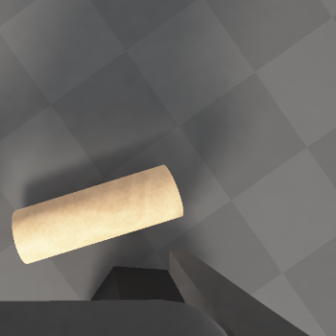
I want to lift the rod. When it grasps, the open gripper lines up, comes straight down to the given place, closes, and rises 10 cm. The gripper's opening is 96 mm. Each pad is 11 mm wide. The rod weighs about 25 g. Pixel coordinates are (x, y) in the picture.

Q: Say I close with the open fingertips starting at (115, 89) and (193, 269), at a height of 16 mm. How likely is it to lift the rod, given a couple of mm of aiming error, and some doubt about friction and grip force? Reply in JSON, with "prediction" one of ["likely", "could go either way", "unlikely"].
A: {"prediction": "could go either way"}
